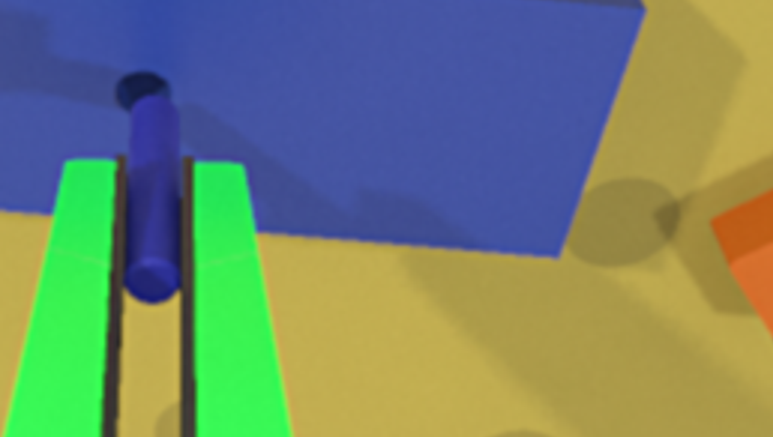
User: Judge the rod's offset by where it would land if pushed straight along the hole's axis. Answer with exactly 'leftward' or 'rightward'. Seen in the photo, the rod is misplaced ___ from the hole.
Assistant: rightward
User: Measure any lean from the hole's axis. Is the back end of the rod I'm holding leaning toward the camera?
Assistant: Yes.
